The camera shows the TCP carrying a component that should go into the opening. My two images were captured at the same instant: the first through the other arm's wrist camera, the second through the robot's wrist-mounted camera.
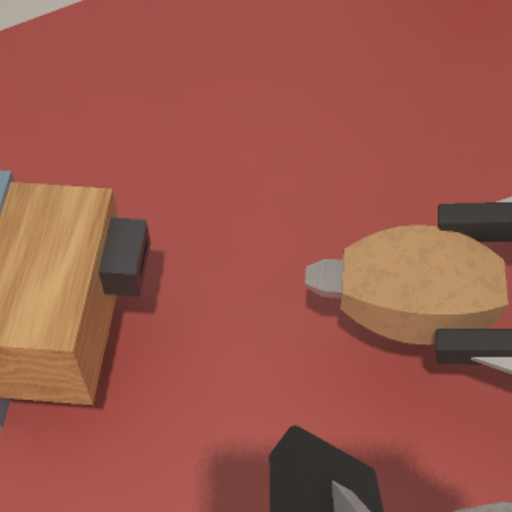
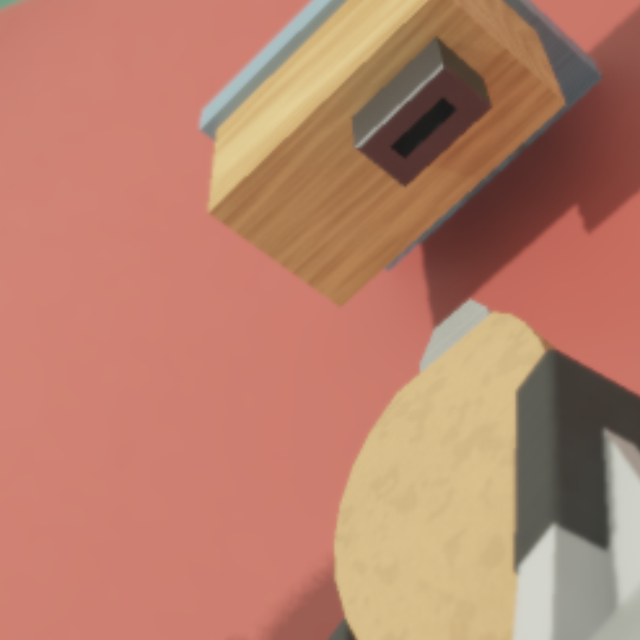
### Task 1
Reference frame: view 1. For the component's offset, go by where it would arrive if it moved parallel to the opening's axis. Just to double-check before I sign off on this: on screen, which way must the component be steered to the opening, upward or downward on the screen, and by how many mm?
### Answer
Upward, 1.9 mm

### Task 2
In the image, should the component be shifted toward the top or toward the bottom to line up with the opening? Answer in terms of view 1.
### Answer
Toward the top

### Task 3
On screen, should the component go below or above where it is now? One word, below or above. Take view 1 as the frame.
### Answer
above
